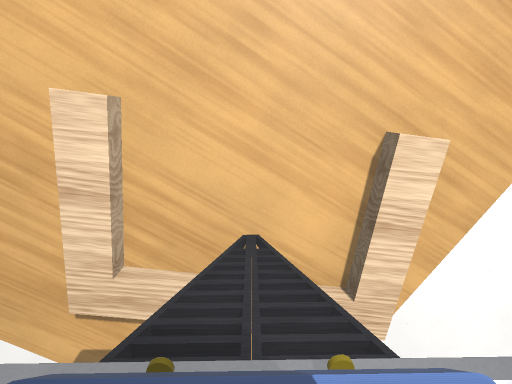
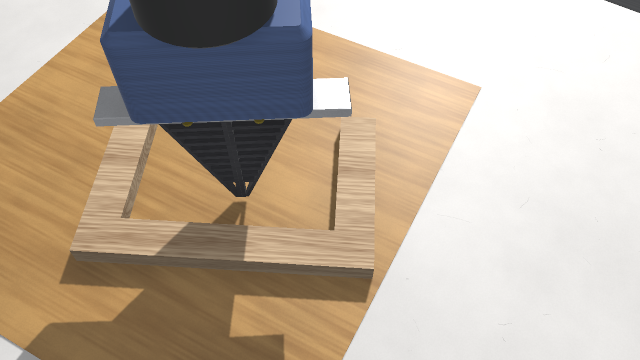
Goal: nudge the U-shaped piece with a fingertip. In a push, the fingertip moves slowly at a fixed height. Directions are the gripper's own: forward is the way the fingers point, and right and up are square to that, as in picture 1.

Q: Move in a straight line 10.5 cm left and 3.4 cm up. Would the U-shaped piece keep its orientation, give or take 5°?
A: Yes
